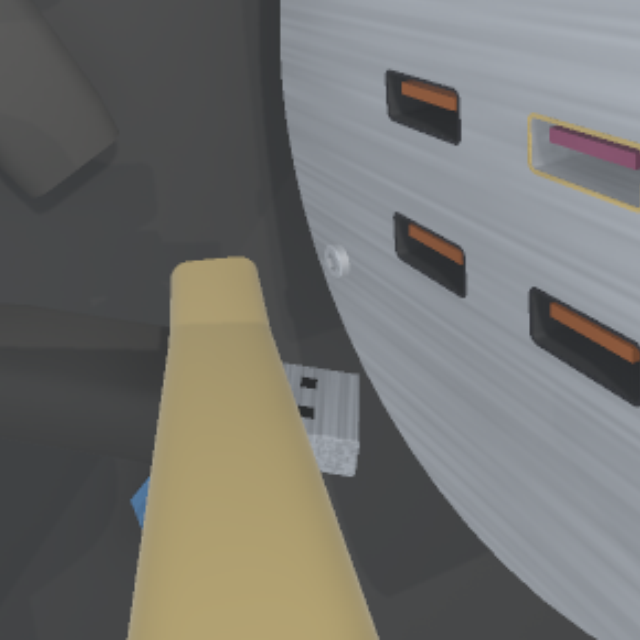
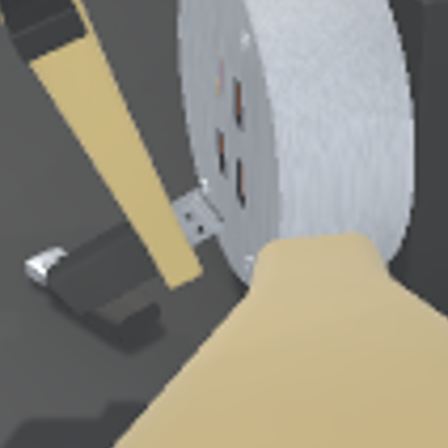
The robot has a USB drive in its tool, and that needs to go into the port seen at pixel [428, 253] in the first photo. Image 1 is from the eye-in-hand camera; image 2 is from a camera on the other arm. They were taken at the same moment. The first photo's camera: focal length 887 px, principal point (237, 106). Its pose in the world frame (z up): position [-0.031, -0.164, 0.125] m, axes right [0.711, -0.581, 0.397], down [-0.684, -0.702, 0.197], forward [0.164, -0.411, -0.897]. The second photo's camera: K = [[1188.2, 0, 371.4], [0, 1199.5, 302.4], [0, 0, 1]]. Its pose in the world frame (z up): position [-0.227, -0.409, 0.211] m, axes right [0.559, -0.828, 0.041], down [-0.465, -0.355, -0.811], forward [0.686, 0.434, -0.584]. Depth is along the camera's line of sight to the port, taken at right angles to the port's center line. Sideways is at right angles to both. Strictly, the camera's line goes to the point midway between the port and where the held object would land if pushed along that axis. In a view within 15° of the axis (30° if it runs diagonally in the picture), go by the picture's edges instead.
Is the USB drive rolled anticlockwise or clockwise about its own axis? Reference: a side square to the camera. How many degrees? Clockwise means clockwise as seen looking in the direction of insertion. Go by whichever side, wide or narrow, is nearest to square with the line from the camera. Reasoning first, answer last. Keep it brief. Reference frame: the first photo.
Across its tip, its midline runs from (354, 441) to (360, 405)
Square to the camera, that would run from (355, 445) to (359, 401)
So it's rolled about 36° clockwise
Answer: clockwise, 36°

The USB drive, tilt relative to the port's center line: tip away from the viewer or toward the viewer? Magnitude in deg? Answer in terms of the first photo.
toward, 20°

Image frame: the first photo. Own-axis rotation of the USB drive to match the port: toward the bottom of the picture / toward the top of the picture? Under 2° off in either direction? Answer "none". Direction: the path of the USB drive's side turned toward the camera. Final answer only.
up

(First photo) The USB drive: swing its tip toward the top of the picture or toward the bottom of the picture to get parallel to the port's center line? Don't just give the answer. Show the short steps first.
Tip at (357, 423)
30 mm back along its center line: (87, 379)
If it were straight, that would be at (86, 523)
The difference has a component of 135.3 px toward the top of the picture
At about 10.16 px/mm, that's 135.3 / 10.16 = 13.3 mm
Its tail end leans asin(13.3 / 30) = 26° that way, so its tip points toward the bottom of the picture
Answer: up
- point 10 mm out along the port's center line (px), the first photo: (350, 276)
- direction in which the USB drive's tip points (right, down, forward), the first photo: [0.99, 0.13, -0.10]
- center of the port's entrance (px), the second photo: (240, 182)
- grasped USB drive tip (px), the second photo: (212, 207)
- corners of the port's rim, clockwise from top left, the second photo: (236, 157), (242, 166), (243, 207), (238, 198)
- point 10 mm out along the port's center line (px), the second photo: (204, 188)
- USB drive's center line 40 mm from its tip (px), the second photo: (82, 281)
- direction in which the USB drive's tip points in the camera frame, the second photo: [0.87, -0.47, -0.15]
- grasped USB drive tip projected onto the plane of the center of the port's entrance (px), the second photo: (258, 199)
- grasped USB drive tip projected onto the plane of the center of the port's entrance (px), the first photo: (452, 388)

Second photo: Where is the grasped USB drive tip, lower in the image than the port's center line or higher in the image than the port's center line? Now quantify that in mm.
lower, 5.1 mm
